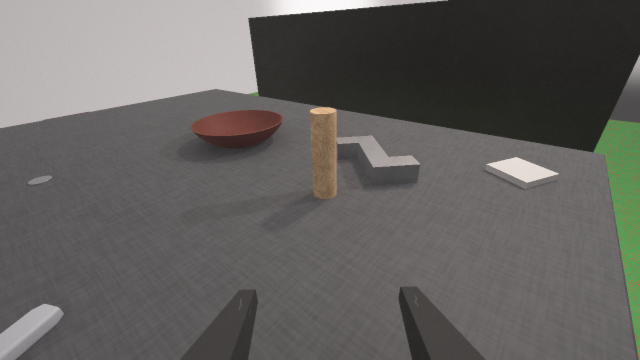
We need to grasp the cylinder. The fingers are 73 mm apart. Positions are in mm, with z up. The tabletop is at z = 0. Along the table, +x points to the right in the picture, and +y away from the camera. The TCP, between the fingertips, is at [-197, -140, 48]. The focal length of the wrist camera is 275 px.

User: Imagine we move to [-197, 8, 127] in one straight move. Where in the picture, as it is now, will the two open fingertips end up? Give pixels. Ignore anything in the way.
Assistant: [278, 85] and [364, 82]

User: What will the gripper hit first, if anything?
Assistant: Nothing
